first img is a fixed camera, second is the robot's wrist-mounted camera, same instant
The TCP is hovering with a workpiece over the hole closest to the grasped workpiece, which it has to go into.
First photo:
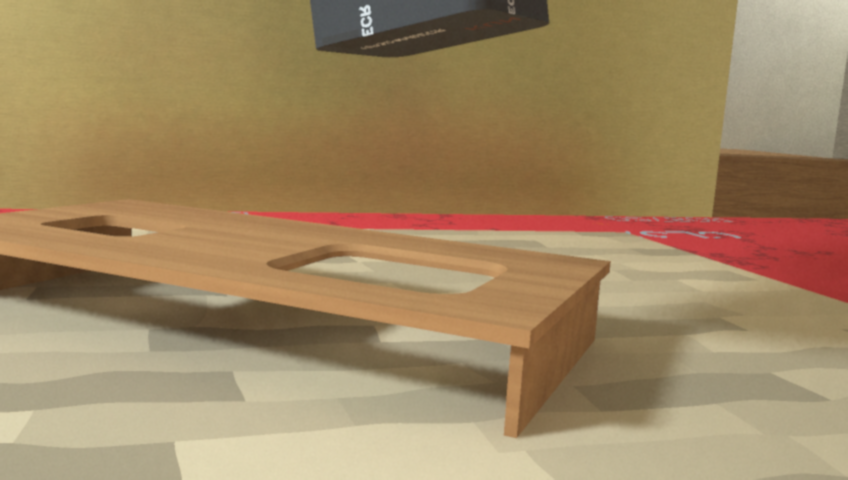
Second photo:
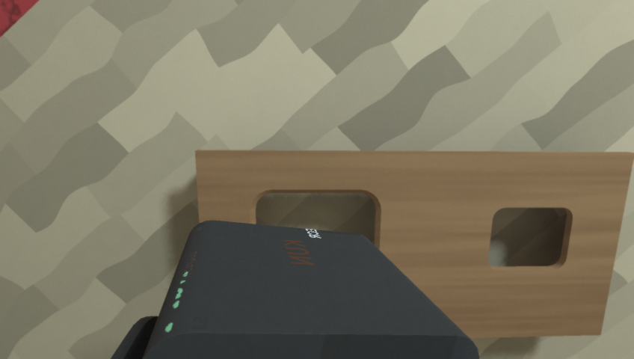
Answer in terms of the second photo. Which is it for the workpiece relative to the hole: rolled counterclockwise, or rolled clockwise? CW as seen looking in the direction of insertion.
Clockwise
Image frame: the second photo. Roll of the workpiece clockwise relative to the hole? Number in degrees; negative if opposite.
+10
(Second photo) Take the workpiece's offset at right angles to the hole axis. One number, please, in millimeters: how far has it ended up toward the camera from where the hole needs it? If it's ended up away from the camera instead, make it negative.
+8.5 mm
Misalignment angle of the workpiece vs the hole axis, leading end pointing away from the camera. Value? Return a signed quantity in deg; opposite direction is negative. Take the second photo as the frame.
0
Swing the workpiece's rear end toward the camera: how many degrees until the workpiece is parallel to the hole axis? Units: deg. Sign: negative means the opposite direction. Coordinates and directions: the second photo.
0
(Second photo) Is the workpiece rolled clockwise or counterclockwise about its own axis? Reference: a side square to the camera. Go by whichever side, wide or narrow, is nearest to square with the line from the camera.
Clockwise
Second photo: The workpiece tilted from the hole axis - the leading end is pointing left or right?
Left
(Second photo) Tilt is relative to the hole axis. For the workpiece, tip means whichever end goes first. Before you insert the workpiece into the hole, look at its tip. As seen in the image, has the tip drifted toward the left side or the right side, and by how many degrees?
The left side, 11 degrees
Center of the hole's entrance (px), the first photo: (390, 265)
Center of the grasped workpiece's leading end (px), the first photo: (433, 36)
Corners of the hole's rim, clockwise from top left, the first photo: (261, 265), (342, 243), (508, 265), (453, 295)
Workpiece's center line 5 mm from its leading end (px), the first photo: (431, 16)
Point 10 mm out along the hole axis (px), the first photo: (392, 230)
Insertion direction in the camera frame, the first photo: [-0.06, 0.98, 0.17]
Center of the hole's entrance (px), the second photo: (315, 240)
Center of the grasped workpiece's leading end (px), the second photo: (278, 294)
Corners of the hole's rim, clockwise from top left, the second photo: (253, 193), (377, 193), (373, 284), (256, 286)
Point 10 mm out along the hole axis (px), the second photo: (316, 249)
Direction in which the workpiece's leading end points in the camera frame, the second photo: [-0.23, -0.19, 0.95]
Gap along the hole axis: 62.6 mm
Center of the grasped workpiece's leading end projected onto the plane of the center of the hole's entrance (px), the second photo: (288, 223)
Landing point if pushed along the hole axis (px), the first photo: (419, 277)
